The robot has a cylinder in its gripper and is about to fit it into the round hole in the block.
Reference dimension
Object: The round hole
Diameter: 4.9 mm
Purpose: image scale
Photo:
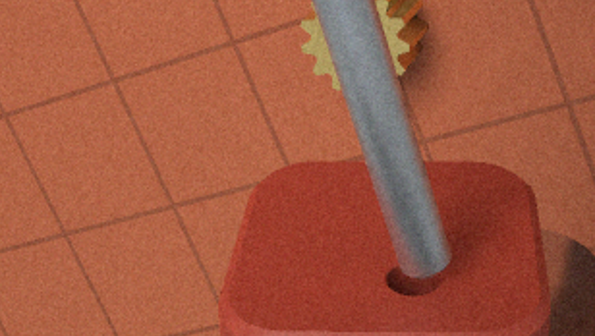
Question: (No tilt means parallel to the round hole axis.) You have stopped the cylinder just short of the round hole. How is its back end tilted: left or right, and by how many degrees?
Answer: Left, 15°
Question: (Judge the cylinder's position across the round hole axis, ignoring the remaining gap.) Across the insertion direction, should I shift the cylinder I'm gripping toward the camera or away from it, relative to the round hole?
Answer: I should shift it away from the camera.
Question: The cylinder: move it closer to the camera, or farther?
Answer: Farther
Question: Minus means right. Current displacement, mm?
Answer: -1 mm
